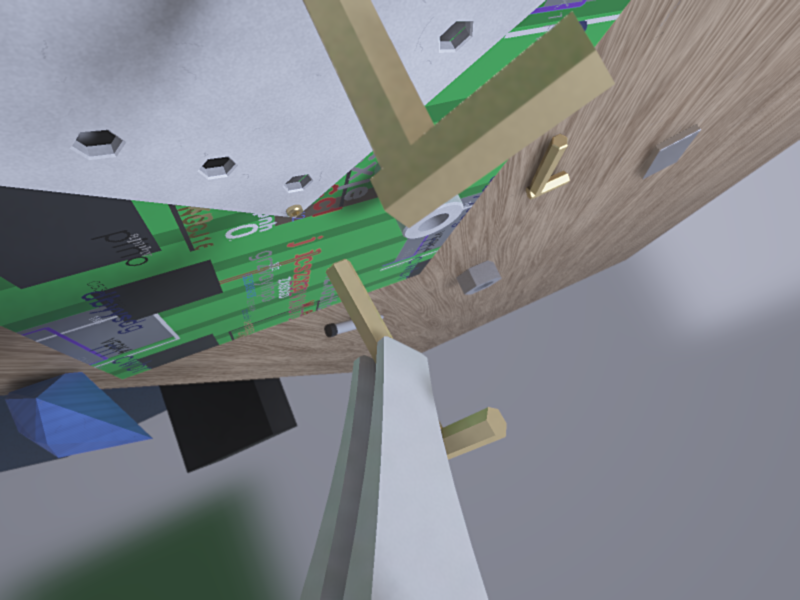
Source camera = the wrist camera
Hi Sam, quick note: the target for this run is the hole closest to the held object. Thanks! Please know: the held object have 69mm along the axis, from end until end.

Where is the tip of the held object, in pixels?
(337,265)
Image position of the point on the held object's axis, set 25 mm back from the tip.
(374,332)
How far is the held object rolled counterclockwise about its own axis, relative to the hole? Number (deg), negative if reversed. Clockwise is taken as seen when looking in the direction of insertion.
4
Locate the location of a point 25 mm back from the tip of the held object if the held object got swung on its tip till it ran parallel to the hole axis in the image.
(367,336)
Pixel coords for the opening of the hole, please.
(298,183)
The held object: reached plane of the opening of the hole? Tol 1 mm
No
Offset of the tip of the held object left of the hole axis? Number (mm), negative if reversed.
-1.2
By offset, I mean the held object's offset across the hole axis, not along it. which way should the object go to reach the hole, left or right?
left
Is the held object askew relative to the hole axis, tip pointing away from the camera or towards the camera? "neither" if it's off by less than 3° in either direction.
neither
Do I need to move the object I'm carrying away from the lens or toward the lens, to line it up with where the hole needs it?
I need to move it toward the lens.
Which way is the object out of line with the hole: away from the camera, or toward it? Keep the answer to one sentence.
It is out of line away from the camera.
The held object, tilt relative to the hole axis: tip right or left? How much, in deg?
Left, 6°
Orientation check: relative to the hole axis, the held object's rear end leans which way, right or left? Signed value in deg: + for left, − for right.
-6
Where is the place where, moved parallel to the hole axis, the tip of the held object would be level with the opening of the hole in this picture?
(302,184)
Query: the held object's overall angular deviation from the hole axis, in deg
6°
